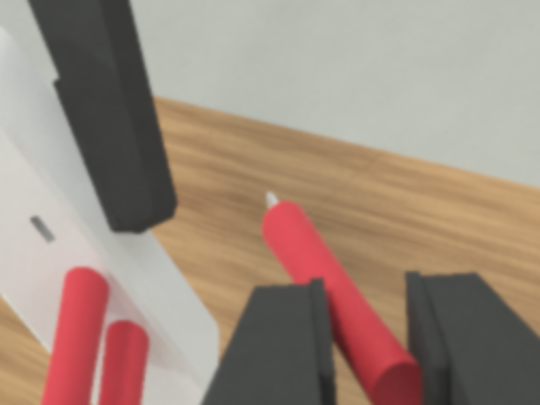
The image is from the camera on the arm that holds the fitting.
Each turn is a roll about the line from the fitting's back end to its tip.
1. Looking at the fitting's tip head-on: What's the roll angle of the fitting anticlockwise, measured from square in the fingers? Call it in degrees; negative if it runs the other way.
-4.8
